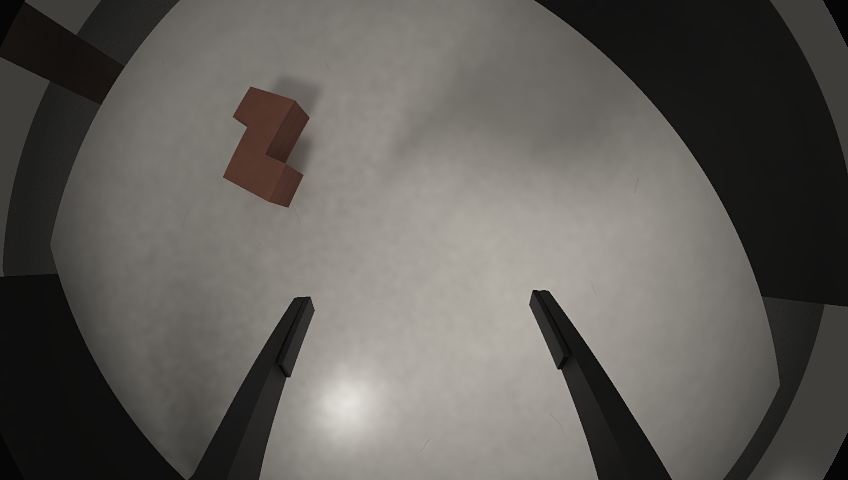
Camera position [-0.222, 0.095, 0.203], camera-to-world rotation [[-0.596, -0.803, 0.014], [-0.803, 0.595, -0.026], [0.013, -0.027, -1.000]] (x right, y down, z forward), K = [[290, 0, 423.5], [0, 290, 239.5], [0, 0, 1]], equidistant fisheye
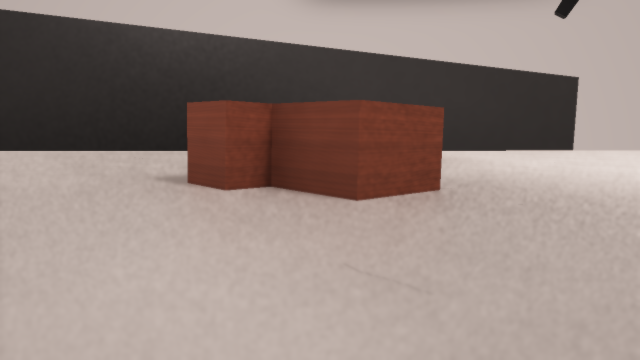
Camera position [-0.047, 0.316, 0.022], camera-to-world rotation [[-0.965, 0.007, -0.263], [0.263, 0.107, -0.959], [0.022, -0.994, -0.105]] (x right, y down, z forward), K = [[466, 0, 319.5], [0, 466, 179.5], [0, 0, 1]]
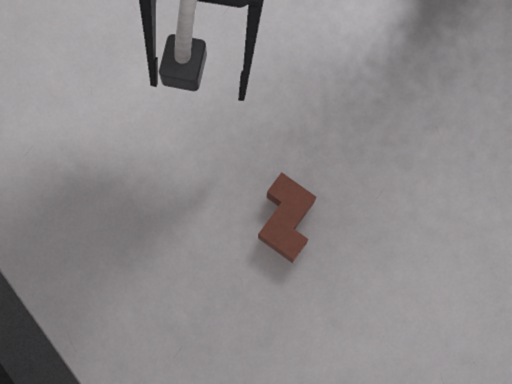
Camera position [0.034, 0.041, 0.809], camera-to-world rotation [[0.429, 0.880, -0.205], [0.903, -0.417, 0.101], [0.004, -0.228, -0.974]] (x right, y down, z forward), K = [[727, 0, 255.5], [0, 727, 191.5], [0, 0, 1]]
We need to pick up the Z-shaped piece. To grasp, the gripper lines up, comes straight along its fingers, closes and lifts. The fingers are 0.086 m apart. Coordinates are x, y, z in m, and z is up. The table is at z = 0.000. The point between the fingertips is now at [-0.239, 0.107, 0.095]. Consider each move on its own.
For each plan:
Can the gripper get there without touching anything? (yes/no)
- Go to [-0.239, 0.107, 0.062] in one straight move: yes
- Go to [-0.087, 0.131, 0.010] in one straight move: no
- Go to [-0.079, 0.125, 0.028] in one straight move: yes
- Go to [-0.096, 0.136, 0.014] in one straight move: no
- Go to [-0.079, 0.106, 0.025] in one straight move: no
